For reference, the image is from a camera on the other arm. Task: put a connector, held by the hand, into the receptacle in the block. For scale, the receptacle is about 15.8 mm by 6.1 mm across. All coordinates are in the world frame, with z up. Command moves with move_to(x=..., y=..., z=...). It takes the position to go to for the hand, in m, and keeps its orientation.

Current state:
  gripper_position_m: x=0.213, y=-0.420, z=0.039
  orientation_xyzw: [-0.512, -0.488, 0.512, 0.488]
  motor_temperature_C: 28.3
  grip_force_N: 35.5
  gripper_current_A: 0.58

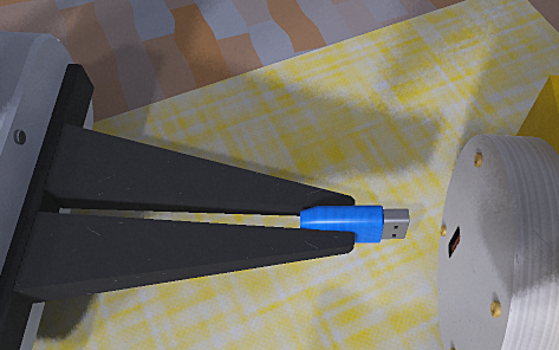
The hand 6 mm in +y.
move_to(x=0.213, y=-0.414, z=0.039)
